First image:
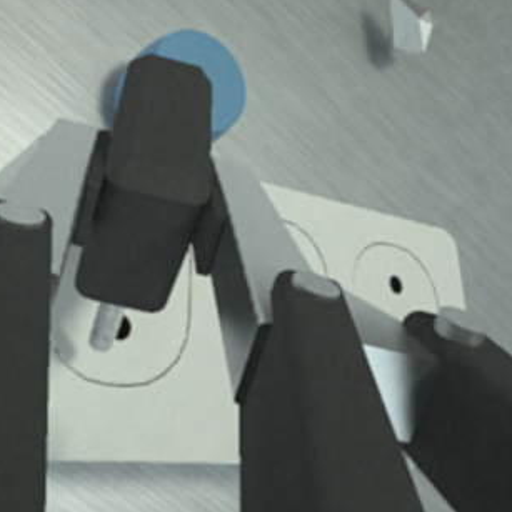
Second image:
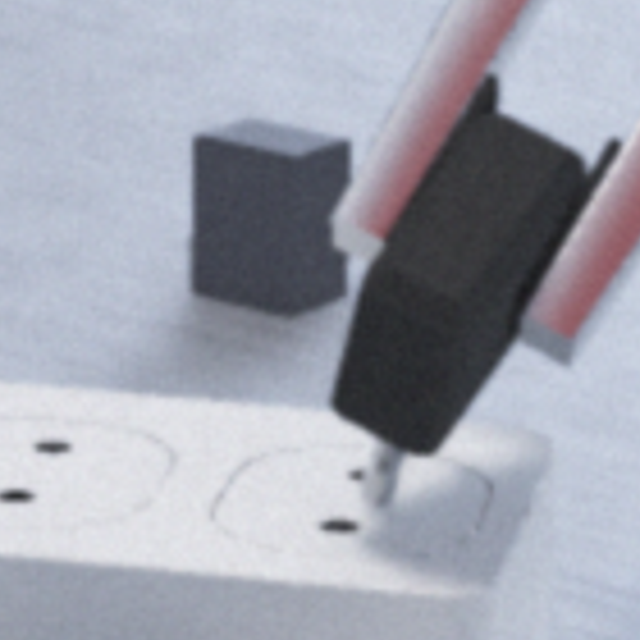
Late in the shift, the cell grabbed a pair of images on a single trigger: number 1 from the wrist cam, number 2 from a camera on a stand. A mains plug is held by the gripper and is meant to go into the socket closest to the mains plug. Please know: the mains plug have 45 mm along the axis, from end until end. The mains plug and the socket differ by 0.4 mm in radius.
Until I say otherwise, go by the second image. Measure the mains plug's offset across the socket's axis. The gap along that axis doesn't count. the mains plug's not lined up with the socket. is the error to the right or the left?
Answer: to the right
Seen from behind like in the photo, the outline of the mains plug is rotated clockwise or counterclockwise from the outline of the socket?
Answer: clockwise
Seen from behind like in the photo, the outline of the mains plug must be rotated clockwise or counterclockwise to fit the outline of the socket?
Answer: counterclockwise
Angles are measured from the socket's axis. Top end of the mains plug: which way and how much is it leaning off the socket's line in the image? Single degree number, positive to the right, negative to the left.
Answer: 9°
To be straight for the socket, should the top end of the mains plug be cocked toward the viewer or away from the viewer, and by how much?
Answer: Away from the viewer, 32°
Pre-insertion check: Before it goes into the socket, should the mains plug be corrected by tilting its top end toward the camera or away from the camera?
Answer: Its top end should be tilted 32° away from the camera.
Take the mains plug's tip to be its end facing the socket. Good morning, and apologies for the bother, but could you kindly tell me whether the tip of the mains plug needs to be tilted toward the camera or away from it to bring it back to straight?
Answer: Toward
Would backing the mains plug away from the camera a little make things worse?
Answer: Yes
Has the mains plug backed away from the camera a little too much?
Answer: Yes
